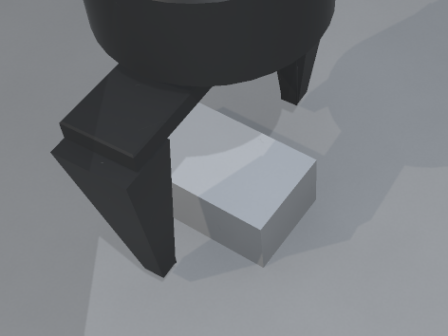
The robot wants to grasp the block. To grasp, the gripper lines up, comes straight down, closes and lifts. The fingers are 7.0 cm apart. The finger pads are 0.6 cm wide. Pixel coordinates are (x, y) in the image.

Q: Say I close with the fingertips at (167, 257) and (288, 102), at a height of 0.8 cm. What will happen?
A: It's held firmly, and lifts cleanly.
